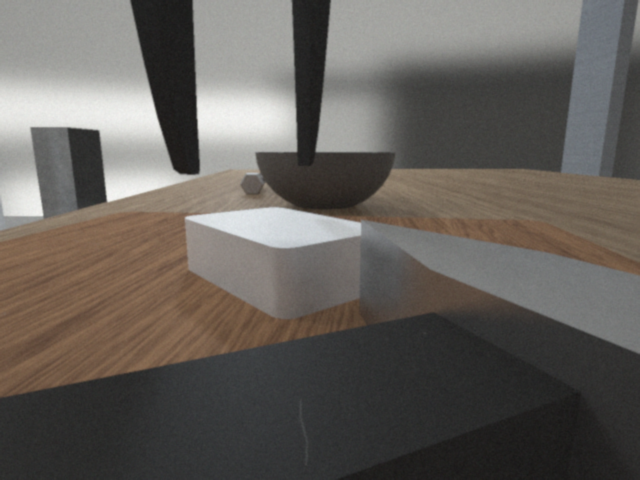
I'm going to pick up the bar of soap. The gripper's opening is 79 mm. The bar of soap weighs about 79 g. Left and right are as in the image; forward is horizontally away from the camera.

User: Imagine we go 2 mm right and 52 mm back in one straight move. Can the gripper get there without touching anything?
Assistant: Yes
